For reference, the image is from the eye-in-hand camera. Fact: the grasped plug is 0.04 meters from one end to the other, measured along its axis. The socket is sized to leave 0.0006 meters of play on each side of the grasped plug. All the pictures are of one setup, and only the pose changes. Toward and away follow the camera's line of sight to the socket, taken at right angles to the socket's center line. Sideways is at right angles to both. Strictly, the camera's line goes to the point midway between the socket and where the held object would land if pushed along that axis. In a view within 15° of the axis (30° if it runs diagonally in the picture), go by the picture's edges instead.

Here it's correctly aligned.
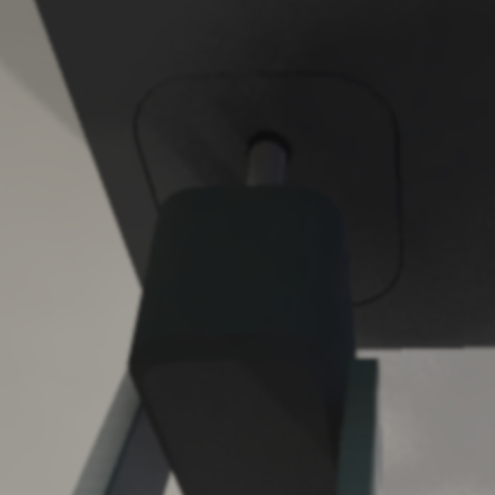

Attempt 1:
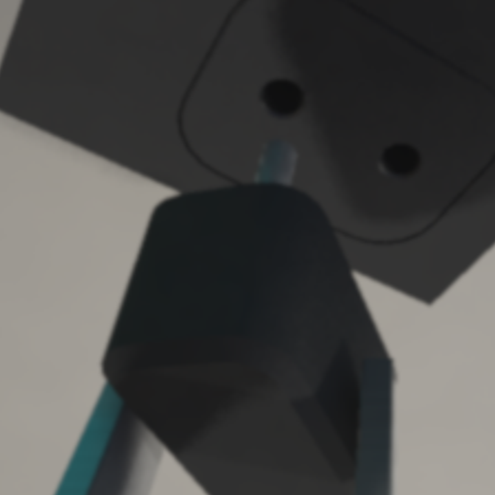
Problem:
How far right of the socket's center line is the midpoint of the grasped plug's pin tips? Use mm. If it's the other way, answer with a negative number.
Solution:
-5
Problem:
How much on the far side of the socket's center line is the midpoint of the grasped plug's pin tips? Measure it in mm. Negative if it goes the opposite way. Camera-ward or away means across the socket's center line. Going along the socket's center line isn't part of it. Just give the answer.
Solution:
4
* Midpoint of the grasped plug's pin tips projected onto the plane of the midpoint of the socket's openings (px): (310,150)
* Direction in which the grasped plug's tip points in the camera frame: [0.11, -0.84, 0.53]

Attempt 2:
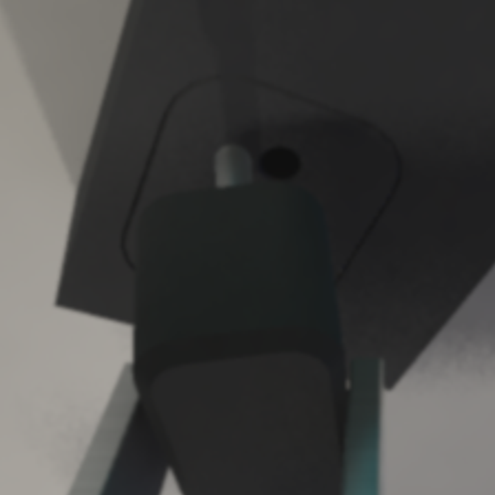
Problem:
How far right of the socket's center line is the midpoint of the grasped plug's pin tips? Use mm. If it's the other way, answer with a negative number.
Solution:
-2
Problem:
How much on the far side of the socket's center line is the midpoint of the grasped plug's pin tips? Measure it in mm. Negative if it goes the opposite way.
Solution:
-5
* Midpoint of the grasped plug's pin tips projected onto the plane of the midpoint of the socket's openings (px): (245,183)
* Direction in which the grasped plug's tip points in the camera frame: [-0.13, -0.82, 0.56]

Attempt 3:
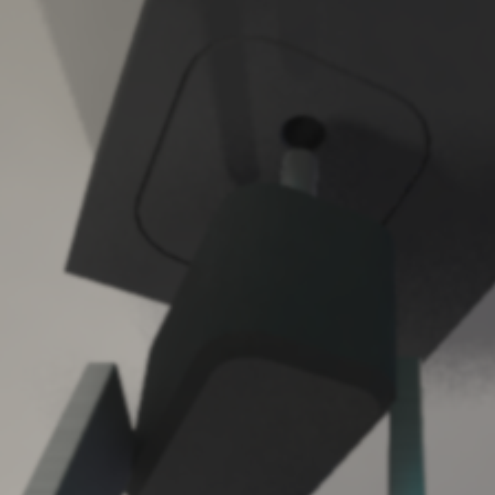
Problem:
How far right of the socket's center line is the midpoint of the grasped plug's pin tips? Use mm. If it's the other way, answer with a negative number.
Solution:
0
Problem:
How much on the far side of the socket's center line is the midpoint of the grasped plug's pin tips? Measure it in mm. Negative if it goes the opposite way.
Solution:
0
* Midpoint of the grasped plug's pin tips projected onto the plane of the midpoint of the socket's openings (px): (275,186)
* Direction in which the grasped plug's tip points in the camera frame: [0.01, -0.83, 0.55]

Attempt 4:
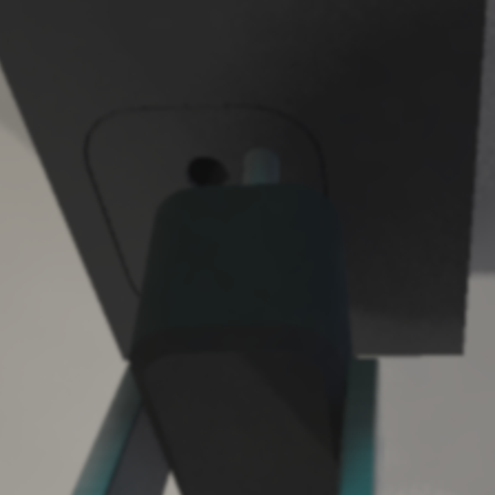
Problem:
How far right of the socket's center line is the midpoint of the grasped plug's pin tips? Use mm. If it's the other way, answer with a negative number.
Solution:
7
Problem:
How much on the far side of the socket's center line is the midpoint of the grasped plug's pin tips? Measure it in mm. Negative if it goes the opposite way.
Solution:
-10
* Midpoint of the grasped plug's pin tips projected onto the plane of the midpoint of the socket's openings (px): (275,181)
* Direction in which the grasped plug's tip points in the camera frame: [-0.02, -0.81, 0.59]

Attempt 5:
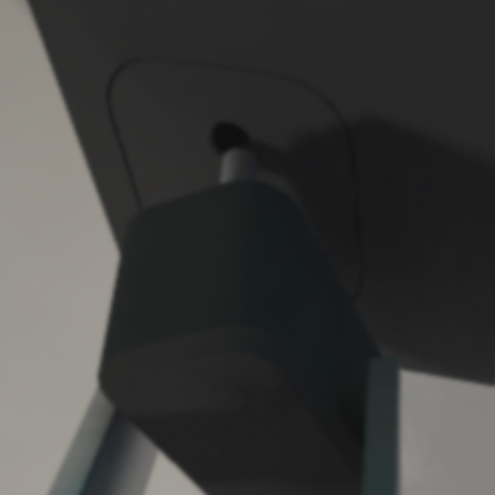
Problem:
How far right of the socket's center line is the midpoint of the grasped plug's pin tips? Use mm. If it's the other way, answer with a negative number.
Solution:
4
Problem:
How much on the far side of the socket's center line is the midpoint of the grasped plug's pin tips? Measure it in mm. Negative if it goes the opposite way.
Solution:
-2
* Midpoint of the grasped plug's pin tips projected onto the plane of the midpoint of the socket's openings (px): (275,205)
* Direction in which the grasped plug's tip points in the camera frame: [-0.03, -0.82, 0.57]

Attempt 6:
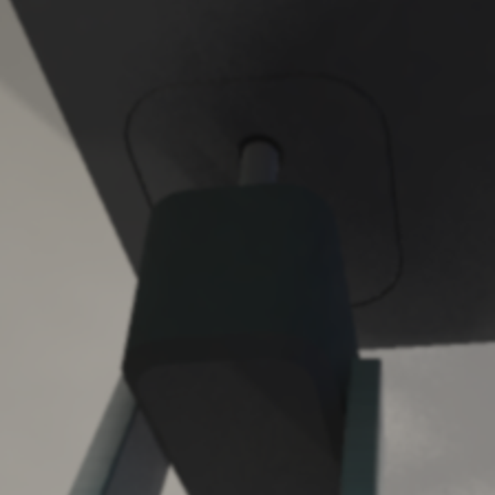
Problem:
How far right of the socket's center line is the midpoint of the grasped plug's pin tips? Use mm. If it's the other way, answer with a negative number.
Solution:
0
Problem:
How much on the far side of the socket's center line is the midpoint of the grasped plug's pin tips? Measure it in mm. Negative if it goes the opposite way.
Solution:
0
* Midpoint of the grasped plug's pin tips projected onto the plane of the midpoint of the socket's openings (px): (274,208)
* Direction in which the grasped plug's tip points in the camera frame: [-0.01, -0.83, 0.55]

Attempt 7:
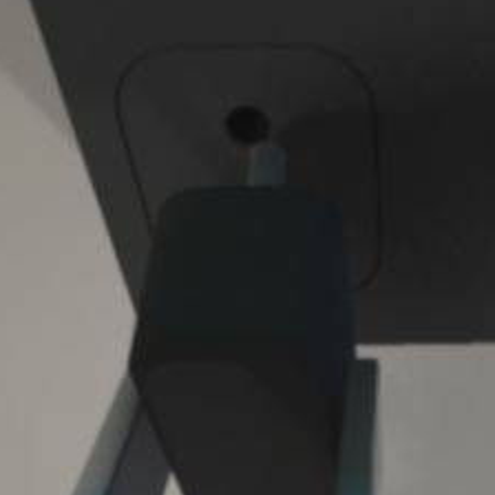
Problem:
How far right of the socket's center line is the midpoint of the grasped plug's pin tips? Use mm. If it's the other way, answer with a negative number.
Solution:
3
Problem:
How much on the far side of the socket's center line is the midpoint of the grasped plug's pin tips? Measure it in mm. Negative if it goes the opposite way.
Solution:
0
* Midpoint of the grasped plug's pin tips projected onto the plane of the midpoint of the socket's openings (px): (280,193)
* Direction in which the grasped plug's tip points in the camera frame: [0.01, -0.83, 0.55]
